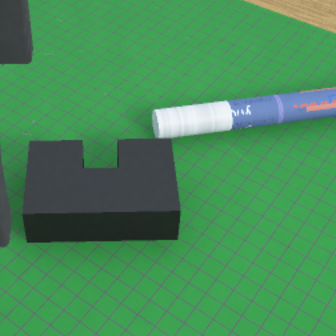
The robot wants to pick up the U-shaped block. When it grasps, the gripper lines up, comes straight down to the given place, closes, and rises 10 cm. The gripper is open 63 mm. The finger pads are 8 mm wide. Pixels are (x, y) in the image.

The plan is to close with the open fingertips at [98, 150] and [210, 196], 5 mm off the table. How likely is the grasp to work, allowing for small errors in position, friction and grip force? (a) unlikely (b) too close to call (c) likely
b
